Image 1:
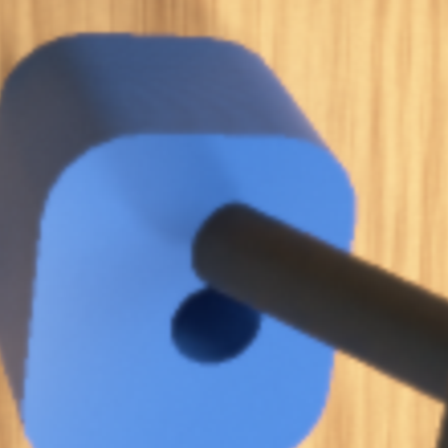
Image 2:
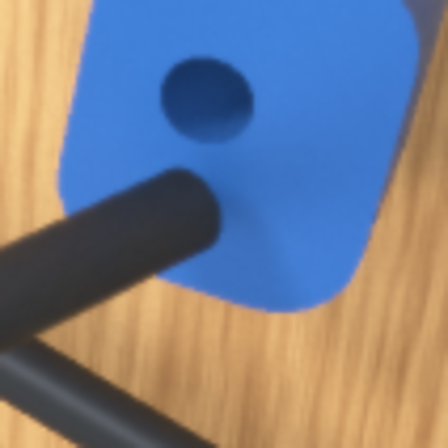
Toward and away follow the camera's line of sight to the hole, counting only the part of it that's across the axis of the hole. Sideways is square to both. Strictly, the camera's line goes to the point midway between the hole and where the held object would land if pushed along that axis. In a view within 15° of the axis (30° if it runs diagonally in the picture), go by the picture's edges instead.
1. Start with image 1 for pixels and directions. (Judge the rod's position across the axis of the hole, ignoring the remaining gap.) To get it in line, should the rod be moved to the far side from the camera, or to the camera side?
To the far side from the camera, 9.2 mm.

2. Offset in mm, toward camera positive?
9.2 mm

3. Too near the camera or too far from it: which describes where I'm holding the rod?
Too near the camera.

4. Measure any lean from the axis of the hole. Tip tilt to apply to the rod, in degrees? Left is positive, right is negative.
-24°

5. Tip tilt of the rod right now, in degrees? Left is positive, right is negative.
+24°

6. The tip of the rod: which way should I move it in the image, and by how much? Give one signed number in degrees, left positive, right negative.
-24°

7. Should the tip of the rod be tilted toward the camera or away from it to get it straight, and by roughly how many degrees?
Away from the camera, 11°

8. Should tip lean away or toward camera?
away

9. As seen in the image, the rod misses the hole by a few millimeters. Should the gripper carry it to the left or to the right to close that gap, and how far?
To the left, 4.4 mm
